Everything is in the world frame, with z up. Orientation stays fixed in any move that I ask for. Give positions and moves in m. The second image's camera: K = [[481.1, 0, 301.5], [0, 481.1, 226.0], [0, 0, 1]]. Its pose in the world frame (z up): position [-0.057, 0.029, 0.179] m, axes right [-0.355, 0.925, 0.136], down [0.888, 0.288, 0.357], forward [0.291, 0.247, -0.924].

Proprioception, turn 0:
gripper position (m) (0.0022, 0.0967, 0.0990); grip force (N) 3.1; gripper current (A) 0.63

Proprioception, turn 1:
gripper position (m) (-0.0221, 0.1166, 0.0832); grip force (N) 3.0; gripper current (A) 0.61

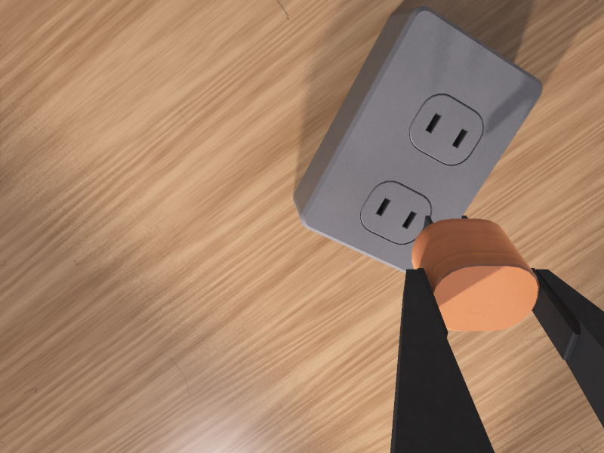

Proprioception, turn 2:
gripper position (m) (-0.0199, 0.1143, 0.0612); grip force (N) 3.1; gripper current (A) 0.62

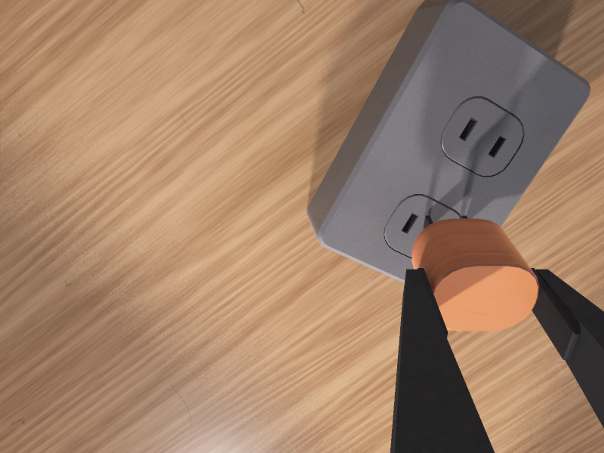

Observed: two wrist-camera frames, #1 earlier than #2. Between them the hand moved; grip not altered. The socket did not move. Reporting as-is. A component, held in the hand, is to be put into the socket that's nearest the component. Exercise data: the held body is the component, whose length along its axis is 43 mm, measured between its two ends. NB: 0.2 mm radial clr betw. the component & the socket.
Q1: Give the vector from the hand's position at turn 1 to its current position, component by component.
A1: (0.0022, -0.0023, -0.0220)
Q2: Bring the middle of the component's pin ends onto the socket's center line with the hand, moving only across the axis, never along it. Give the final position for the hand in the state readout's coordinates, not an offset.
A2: (-0.0147, 0.1095, 0.0612)
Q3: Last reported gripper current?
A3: 0.62 A
